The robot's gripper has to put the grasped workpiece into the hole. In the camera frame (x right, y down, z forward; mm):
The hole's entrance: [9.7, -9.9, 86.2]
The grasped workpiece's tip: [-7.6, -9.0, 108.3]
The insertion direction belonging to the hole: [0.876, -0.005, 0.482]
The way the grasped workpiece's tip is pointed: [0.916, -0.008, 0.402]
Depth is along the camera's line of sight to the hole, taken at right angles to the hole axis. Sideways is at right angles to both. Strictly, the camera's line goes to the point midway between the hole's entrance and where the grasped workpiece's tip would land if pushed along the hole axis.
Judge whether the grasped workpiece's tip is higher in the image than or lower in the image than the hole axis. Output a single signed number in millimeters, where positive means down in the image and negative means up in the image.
+3.9

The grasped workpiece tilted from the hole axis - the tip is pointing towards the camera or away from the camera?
Towards

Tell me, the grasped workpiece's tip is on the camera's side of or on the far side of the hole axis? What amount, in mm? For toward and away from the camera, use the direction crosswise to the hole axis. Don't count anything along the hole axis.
Far side, 27.5 mm

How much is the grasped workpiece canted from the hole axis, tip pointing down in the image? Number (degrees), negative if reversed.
-0.7
